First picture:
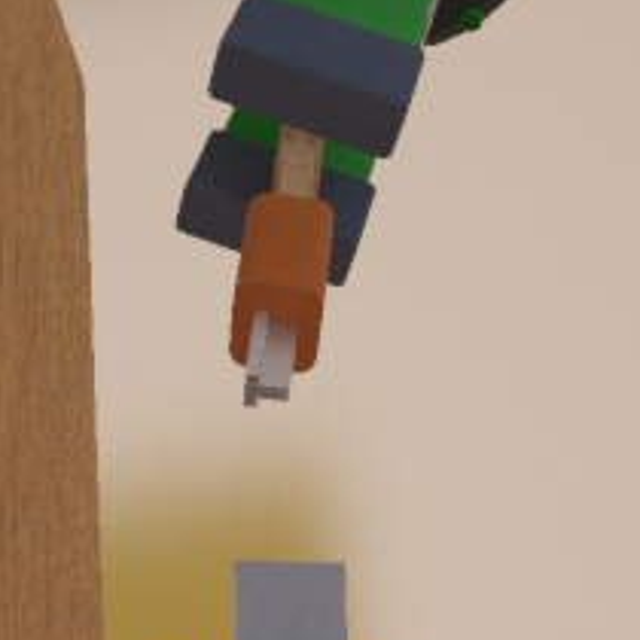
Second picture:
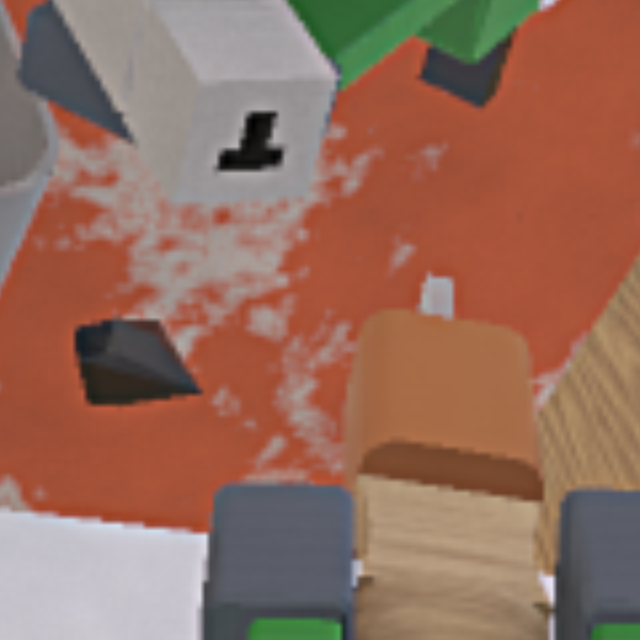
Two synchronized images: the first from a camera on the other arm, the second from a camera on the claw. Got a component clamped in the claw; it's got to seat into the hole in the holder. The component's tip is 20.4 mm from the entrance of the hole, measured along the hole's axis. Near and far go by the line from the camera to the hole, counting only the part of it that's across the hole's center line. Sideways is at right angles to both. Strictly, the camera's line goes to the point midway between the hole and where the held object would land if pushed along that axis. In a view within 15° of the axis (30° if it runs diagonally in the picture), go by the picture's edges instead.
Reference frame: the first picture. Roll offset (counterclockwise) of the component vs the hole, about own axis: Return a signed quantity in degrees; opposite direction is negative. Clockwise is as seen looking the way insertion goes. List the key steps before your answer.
Across its leading end, its midline runs from (244, 390) to (289, 395)
Matched to the hole, that would run from (243, 390) to (289, 395)
So it's rolled about 1° counterclockwise
Answer: 1
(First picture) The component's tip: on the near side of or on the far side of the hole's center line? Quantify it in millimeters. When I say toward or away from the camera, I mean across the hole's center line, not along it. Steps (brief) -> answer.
The first picture: leading end at (266, 392), hole at (286, 575)
The second picture: leading end at (432, 304), hole at (255, 141)
Let g be the gap along the axis, d the offset away from the first picture's camera, and s the offset to the right in the first picture
s ≈ -2.1 mm
In the first picture it looks 22.0 mm out along the axis: 0.97 g - 0.26 d = 22.0
In the second picture it looks 5.2 mm across the axis (right is positive): -0.75 d + 0.66 s = 5.2
Solving: g = 20.3 mm, d = -8.8 mm
Answer: near side, 8.8 mm
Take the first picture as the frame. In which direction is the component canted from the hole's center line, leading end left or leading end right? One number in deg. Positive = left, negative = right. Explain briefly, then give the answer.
Leading end at (266, 392)
50 mm back along its center line: (299, 159)
If it were straight, that would be at (261, 32)
The difference has a component of 36.4 px right
At about 7.35 px/mm, that's 36.4 / 7.35 = 5.0 mm
Its tail end leans asin(5.0 / 50) = 6° that way, so its leading end points left
Answer: 6
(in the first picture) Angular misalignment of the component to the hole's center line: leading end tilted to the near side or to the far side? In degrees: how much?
near side, 26°
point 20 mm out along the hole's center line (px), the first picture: (283, 422)
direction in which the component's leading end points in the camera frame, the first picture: [-0.10, 0.75, -0.65]
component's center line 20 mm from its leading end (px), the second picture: (439, 432)
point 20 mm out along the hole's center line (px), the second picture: (345, 284)
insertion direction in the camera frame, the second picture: [-0.42, -0.64, 0.65]
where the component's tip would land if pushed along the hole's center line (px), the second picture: (337, 161)
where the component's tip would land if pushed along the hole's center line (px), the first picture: (268, 556)
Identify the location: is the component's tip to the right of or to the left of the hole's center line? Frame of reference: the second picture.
right
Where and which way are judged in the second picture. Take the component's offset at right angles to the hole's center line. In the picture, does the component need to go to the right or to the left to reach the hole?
It needs to go to the left.
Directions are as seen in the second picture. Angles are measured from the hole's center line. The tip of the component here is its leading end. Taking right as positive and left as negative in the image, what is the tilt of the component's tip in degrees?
15°
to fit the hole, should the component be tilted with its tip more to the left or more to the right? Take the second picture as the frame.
left
